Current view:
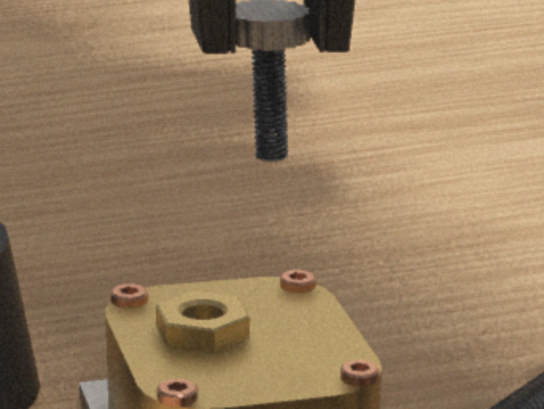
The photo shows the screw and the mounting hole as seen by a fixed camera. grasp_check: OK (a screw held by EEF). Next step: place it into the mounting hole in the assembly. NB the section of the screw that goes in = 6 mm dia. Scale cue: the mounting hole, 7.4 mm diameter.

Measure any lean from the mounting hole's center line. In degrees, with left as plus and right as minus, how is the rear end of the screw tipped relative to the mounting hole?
+2.4°
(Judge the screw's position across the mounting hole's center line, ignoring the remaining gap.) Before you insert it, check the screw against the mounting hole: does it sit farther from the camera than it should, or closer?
Farther
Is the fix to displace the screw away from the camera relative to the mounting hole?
No
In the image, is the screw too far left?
No
